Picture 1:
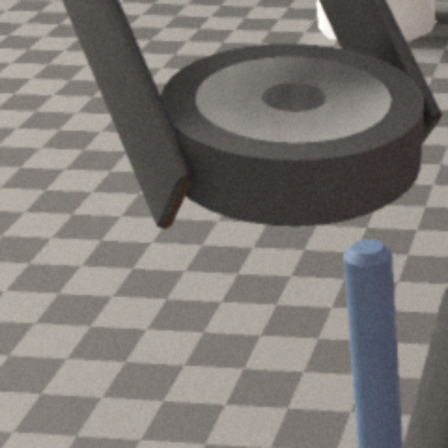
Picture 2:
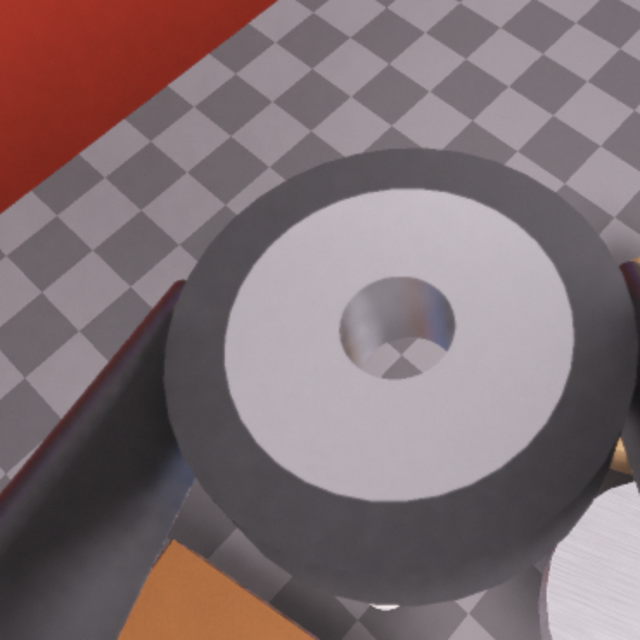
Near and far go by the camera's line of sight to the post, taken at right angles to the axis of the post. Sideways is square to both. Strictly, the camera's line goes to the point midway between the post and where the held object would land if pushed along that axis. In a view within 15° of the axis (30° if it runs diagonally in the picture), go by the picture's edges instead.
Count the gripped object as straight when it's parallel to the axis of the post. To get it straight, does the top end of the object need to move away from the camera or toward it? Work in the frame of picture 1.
Away
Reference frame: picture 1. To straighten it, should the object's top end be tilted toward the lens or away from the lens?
Away from the lens, 4 degrees.
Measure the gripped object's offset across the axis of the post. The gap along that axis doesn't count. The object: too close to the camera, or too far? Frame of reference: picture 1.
Too close
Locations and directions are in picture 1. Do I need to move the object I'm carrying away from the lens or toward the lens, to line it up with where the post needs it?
I need to move it away from the lens.
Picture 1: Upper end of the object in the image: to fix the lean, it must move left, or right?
left
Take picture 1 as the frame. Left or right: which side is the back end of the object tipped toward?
Right
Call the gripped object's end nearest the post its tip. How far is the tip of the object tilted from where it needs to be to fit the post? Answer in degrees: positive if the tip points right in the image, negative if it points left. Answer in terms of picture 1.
-5°
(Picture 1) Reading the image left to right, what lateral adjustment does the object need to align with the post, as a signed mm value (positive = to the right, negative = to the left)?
+11.6 mm
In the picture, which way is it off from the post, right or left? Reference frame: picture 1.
left
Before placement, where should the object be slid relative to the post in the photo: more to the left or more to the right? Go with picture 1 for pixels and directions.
It should be slid more to the right.
